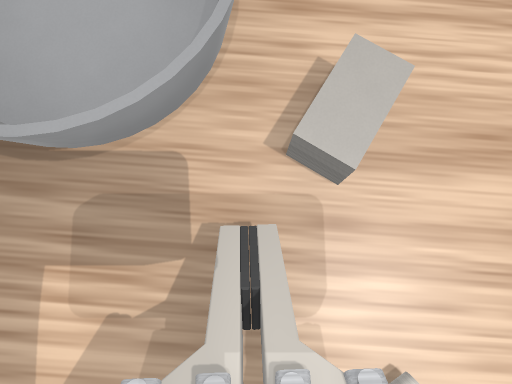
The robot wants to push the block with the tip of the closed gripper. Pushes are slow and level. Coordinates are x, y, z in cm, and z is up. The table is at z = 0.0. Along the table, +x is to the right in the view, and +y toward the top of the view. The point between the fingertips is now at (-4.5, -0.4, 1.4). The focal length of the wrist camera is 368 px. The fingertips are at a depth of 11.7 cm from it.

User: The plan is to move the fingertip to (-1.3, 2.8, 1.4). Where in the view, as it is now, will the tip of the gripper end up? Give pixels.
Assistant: (343, 149)

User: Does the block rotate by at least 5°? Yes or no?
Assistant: Yes

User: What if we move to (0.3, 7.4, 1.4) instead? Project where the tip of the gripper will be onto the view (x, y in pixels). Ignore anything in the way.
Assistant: (383, 26)

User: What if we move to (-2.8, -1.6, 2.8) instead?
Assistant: (309, 288)

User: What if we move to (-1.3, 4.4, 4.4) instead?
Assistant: (371, 56)
